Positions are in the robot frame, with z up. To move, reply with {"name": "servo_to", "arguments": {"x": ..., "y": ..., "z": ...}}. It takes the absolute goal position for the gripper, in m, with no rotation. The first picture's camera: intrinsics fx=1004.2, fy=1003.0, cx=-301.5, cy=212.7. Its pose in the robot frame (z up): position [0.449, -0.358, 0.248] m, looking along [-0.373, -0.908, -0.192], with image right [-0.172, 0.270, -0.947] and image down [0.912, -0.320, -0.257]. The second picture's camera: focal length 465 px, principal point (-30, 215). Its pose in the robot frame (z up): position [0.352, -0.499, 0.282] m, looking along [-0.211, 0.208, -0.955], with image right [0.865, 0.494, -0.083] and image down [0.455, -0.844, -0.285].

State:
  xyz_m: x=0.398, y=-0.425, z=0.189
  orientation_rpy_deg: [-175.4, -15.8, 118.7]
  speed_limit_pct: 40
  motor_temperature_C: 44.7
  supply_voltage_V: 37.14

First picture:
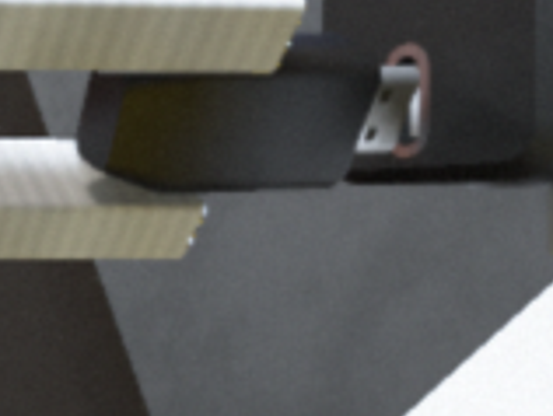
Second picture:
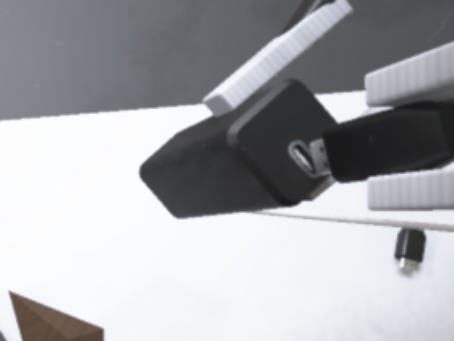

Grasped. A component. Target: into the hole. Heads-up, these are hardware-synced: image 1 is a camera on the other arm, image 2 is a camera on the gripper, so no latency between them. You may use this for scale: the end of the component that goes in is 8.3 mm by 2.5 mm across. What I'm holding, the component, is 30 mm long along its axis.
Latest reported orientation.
[-175.4, -15.8, 118.7]
